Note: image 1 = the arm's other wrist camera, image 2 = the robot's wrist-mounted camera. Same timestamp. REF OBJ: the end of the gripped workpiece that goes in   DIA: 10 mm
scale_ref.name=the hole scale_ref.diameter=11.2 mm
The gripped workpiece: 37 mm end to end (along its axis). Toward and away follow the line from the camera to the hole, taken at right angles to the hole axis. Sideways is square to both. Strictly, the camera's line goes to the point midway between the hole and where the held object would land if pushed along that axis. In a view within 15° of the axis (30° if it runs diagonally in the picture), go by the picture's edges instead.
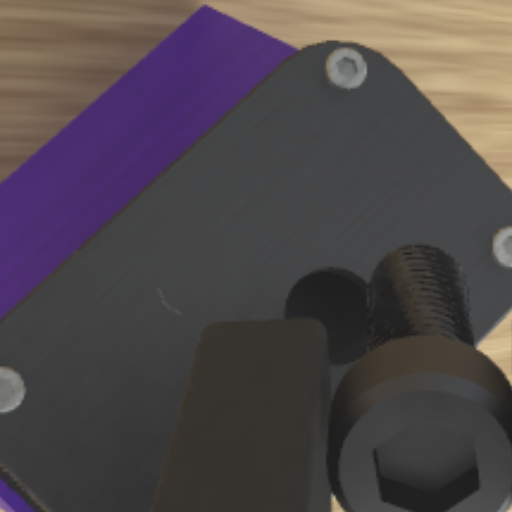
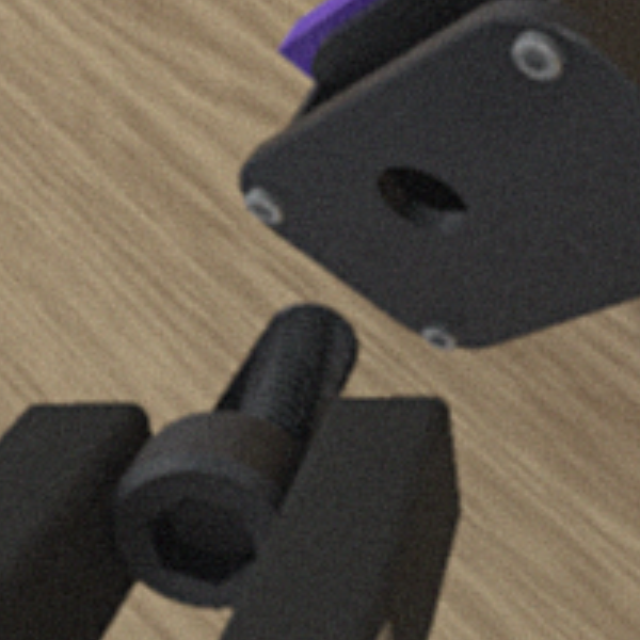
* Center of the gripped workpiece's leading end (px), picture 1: (417, 288)
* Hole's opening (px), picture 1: (333, 316)
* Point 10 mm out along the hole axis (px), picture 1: (355, 303)
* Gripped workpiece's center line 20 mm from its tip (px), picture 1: (422, 373)
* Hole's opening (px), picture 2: (423, 200)
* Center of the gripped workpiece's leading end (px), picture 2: (313, 341)
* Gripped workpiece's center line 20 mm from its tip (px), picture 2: (261, 435)
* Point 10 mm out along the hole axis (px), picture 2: (388, 267)
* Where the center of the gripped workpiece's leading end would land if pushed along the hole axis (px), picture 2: (395, 192)
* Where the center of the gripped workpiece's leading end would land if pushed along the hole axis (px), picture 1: (362, 317)

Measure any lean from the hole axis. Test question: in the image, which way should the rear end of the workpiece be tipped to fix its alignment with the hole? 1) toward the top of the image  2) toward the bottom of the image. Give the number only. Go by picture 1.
1

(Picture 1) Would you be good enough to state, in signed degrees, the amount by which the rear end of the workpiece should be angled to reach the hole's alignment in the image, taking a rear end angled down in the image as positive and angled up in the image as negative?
-19°

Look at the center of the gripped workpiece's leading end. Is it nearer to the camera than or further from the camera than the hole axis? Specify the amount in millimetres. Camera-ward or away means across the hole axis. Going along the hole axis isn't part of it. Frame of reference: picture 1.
2.9 mm further

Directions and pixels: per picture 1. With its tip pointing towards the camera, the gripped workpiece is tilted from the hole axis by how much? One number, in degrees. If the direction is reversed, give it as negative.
-29

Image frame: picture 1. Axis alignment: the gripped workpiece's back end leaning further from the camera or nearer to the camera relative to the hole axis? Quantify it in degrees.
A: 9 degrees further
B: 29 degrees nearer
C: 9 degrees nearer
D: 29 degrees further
B

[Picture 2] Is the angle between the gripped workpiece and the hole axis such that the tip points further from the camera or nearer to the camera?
Further

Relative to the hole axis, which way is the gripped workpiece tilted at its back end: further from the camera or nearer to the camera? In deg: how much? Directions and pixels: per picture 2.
35 degrees nearer
